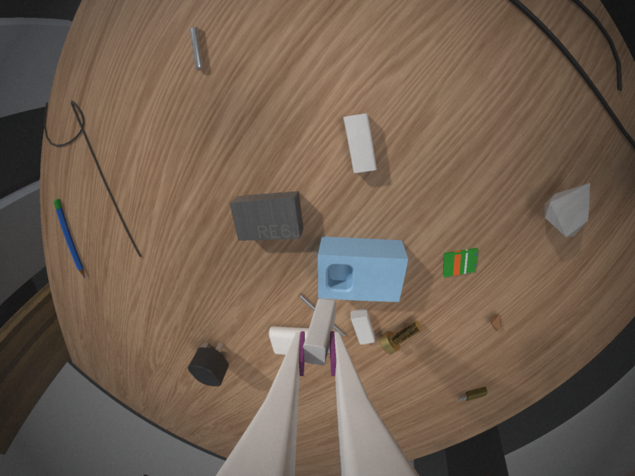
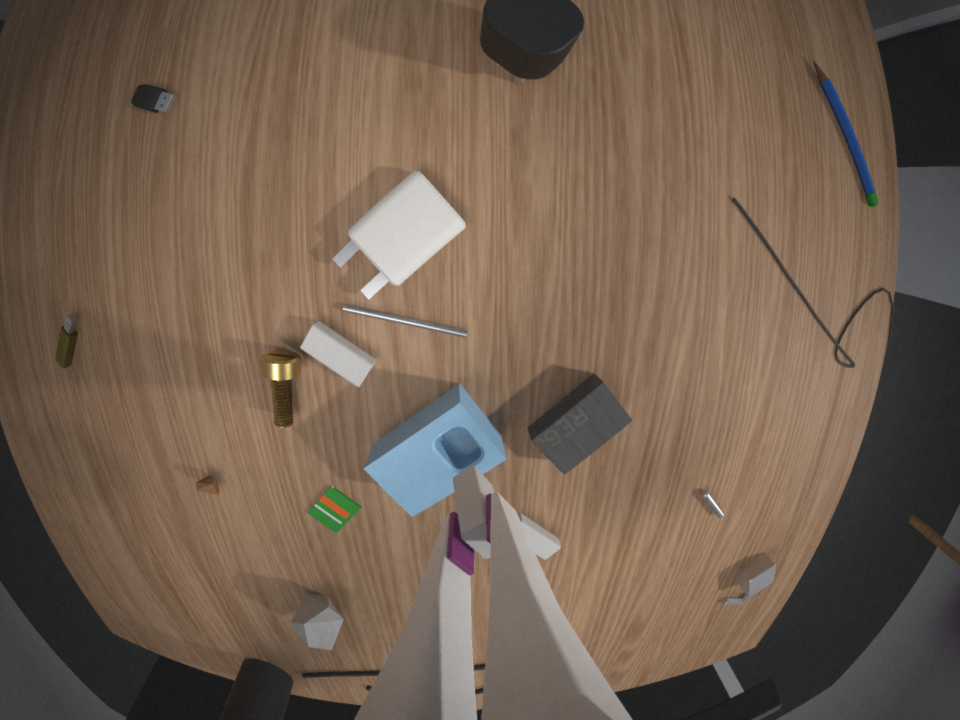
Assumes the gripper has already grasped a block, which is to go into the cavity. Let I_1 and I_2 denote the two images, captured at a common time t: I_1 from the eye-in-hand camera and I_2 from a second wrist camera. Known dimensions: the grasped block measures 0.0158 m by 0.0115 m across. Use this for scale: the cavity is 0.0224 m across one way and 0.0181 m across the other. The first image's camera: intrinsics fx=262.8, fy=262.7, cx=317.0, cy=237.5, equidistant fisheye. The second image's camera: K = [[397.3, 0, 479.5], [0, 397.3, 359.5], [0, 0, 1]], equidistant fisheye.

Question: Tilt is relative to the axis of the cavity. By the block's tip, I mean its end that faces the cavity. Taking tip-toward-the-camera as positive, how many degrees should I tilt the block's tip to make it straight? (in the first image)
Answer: 2 degrees
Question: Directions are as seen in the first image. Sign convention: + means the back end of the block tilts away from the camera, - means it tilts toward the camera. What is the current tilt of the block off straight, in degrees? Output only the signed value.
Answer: -2
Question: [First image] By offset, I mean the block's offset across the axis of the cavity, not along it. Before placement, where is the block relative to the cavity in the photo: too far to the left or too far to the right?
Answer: It's too far to the left.
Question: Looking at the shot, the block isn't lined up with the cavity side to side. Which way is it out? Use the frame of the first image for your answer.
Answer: Left
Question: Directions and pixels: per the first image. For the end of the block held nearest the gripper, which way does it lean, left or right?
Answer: left
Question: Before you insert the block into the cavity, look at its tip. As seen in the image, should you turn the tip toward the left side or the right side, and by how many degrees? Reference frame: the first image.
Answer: The left side, 5 degrees
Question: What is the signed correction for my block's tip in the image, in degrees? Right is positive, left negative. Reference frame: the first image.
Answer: -5°
